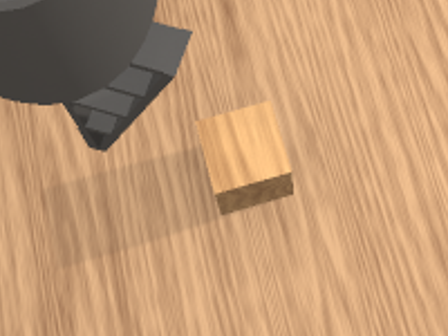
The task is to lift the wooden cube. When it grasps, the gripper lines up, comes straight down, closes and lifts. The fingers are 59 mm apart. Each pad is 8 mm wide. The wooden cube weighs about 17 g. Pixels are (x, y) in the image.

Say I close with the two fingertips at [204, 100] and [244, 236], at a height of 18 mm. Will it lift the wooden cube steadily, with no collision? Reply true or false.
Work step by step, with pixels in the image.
Way in: clear.
The fingers overlap it by 13 mm from their tips.
Width at the pads: 30 mm
Once gripped, the pads press on it head-on.
Weight: about 17 g
Center of mass: [245, 158], 9 mm horizontally from the middle of where it's gripped
The pads can hold that.
Answer: true
